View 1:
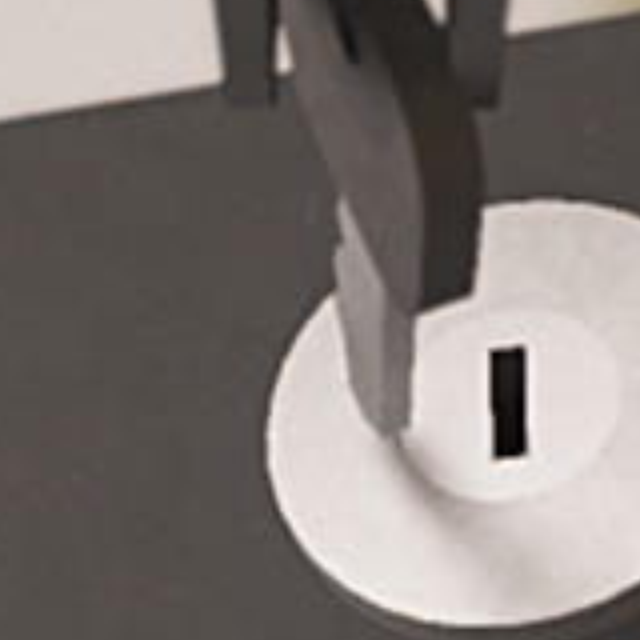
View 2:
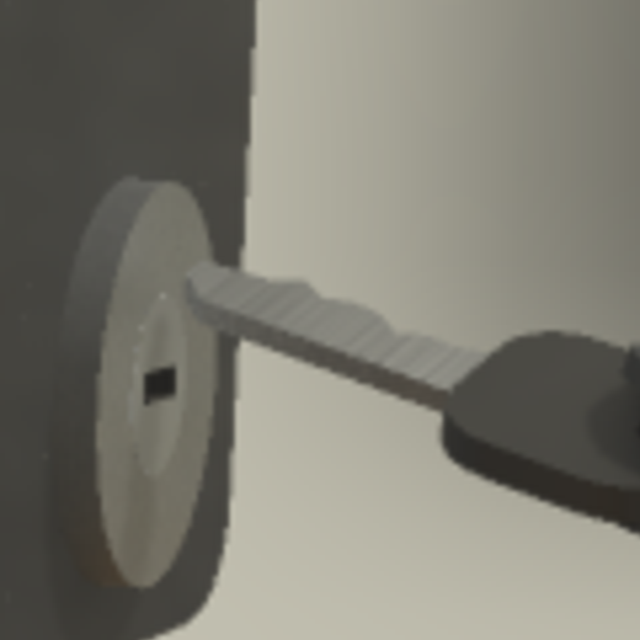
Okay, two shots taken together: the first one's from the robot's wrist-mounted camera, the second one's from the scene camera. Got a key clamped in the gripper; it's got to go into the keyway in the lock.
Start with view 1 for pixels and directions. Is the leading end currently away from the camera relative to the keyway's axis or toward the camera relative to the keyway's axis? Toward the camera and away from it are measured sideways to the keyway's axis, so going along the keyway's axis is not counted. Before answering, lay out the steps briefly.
View 1: leading end at (371, 397), keyway at (508, 402)
View 2: leading end at (192, 278), keyway at (159, 384)
Let g be the gap along the axis, d the offset away from view 1's camera, and s the offset to the right in view 1
s ≈ -7.8 mm
In view 1 it looks 3.2 mm out along the axis: 0.58 g + 0.82 d + 0.04 s = 3.2
In view 2 it looks 1.9 mm out along the axis: 0.96 g + 0.26 d + 0.11 s = 1.9
Solving: g = 2.1 mm, d = 2.8 mm
=> Away
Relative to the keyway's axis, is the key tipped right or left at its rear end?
Right
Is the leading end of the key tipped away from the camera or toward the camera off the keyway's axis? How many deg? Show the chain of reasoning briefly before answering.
Leading end at (371, 397)
30 mm back along its center line: (373, 136)
If it were straight, that would be at (225, 77)
The difference has a component of 93.3 px toward the camera
At about 14.47 px/mm, that's 93.3 / 14.47 = 6.4 mm
Its rear end leans asin(6.4 / 30) = 12° that way, so its leading end points away from the camera
=> 12° away
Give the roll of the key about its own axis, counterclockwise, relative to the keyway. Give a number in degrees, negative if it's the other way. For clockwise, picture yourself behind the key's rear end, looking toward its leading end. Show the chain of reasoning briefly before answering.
Across its leading end, its midline runs from (356, 403) to (386, 392)
Matched to the keyway, that would run from (354, 397) to (388, 397)
So it's rolled about 21° counterclockwise
=> 21
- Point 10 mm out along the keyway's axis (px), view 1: (475, 309)
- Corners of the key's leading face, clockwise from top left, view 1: (348, 386), (379, 375), (394, 408), (363, 419)
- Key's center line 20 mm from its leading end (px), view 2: (422, 363)
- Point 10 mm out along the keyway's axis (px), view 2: (285, 393)
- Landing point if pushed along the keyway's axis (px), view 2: (165, 277)
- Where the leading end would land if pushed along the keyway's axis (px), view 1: (379, 415)
